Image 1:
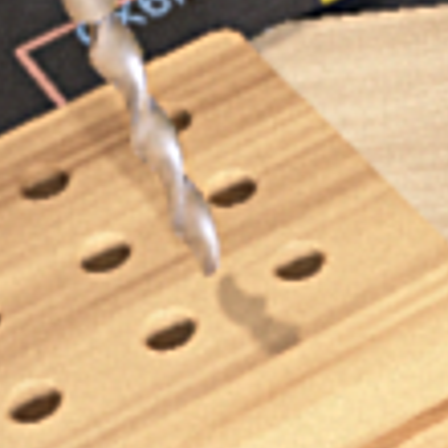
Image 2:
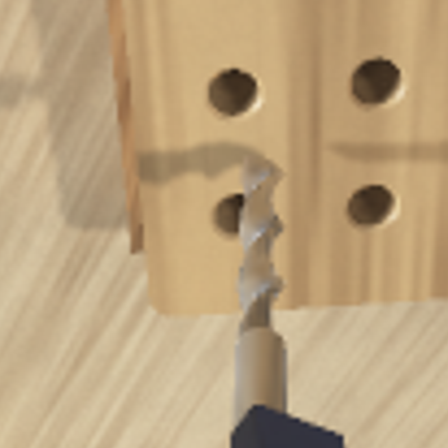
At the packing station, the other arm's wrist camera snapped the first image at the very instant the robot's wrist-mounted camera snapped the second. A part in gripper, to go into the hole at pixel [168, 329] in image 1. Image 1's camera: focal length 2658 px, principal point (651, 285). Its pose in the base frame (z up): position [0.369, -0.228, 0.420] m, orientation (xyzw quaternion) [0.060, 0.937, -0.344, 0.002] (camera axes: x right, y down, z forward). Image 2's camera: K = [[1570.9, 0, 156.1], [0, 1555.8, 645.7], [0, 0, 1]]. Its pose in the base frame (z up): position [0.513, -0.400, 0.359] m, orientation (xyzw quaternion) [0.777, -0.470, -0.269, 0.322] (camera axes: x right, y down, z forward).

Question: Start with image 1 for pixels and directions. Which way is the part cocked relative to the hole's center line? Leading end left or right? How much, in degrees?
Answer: 5° right
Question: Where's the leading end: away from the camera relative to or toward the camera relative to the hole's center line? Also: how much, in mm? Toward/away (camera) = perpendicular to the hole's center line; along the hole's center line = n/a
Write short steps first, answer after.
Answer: Image 1: leading end at (208, 260), hole at (168, 329)
Image 2: leading end at (263, 167), hole at (233, 95)
Let g be the gap along the axis, d the offset away from image 1's camera, and s the offset to the right in image 1
s ≈ 7.0 mm
In image 1 it looks 6.2 mm out along the axis: 0.75 g + 0.66 d - 0.01 s = 6.2
In image 2 it looks 2.9 mm across the axis (right is positive): 0.95 d - 0.31 s = 2.9
Solving: g = 3.7 mm, d = 5.3 mm
=> 5.3 mm away
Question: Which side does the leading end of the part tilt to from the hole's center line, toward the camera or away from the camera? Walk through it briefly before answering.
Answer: If it were straight, the part would be seen about 50° from end-on
It's seen about 45° from end-on
Its back end leans 50 - 45 = 5° toward the camera, so its leading end points away from the camera
=> Away
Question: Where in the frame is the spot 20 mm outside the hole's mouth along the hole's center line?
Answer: (125, 204)
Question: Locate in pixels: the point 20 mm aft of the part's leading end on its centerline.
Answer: (157, 147)
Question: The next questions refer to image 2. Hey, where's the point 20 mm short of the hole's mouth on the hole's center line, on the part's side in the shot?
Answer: (242, 183)
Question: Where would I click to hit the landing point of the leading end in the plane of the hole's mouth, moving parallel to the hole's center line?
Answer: (261, 151)
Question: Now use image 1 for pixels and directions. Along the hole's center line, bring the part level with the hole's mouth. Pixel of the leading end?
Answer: (215, 283)
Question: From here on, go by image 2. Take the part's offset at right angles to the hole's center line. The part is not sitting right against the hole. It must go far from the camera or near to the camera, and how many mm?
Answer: Near to the camera, by 8.3 mm.
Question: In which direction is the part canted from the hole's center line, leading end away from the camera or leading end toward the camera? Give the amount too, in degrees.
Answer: 6° away
